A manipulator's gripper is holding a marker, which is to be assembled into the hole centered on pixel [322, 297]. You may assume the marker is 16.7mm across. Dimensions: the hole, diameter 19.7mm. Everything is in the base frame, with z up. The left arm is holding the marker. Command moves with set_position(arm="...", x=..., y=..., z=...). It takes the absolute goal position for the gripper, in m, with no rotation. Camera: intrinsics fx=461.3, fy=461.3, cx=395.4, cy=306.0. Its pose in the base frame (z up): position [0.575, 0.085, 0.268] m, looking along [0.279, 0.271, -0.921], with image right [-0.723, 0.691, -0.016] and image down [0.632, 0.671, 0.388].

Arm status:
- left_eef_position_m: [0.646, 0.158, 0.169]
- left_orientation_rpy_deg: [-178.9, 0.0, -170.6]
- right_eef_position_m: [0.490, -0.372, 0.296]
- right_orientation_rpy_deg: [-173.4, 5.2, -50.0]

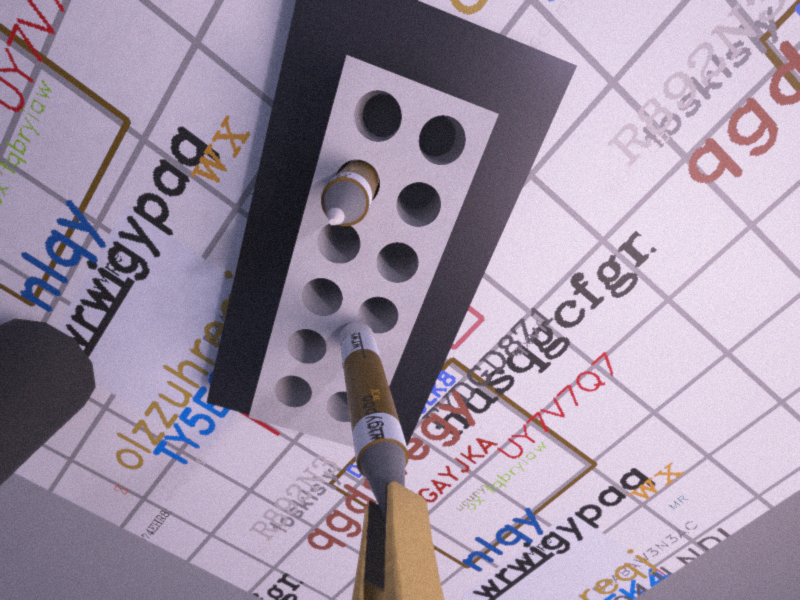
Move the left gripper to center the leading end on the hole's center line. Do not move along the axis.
set_position(arm="left", x=0.644, y=0.133, z=0.169)
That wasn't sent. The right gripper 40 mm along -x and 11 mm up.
set_position(arm="right", x=0.450, y=-0.372, z=0.307)
